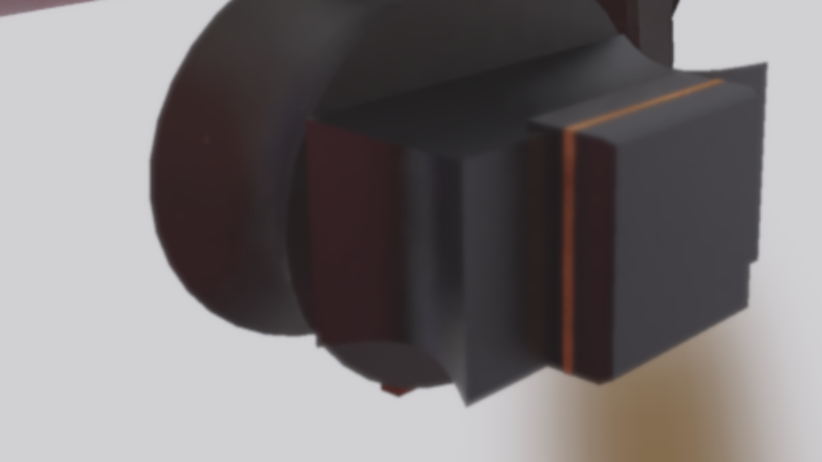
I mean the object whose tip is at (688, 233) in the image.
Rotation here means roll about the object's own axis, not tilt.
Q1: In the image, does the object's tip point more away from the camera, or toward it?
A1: toward
